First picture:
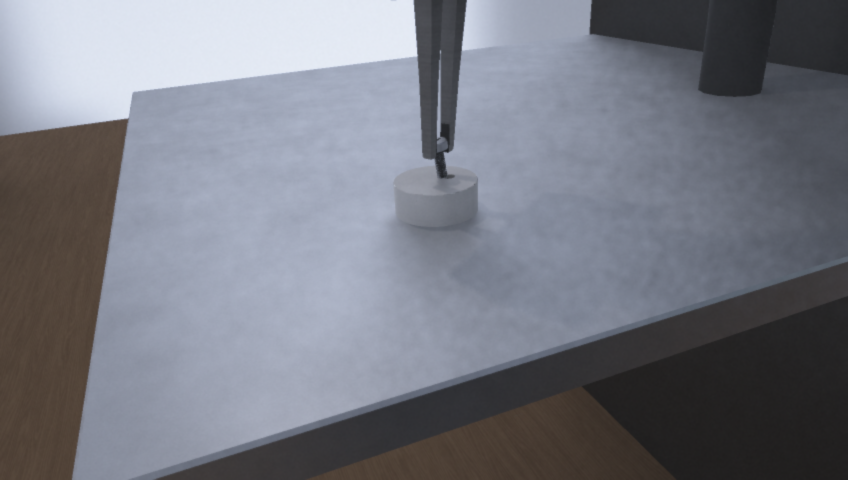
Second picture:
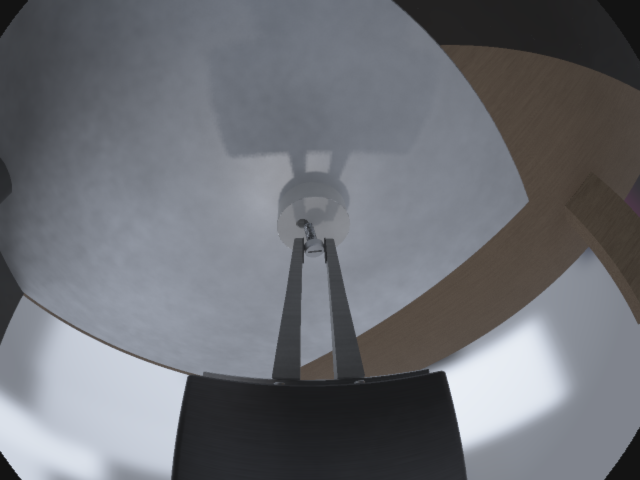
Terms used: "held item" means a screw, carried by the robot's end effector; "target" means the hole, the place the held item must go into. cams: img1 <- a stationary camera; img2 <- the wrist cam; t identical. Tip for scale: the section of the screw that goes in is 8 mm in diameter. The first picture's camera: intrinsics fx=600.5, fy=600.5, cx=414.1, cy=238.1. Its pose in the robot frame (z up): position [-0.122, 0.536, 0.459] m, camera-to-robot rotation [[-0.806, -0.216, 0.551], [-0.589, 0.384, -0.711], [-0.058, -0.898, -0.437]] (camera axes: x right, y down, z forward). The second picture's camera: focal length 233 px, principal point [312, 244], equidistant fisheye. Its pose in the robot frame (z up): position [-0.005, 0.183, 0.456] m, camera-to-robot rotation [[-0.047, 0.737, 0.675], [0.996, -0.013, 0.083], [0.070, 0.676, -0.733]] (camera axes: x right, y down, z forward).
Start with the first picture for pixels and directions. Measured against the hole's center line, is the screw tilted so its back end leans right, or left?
Left
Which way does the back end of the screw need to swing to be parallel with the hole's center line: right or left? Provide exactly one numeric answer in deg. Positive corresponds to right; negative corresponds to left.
7
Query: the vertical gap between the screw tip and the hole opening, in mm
1.1
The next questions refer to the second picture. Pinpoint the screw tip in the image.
[308, 226]
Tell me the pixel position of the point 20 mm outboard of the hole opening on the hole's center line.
[303, 239]
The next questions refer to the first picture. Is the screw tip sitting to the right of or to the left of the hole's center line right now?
Left
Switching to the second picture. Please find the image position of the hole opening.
[302, 223]
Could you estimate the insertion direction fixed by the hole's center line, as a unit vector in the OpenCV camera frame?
[-0.07, -0.68, 0.73]
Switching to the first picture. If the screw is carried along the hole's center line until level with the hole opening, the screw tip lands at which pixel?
[442, 178]
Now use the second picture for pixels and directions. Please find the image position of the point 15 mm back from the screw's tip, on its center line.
[311, 239]
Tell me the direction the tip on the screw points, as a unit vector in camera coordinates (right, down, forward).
[-0.19, -0.72, 0.67]
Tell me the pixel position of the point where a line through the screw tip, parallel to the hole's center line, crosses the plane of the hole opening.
[308, 225]
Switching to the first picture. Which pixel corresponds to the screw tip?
[442, 176]
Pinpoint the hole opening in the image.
[448, 176]
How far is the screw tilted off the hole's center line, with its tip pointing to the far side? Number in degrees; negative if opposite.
4
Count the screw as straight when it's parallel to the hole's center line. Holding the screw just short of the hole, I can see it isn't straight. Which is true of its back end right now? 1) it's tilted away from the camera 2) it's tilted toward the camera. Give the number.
2
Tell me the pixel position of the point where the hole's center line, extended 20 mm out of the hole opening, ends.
[447, 150]
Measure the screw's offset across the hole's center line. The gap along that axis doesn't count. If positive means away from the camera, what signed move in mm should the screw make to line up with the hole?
+3.1 mm
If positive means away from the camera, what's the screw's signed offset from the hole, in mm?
-3.1 mm
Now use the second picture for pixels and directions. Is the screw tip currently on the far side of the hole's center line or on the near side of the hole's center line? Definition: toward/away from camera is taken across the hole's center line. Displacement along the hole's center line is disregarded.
Far side
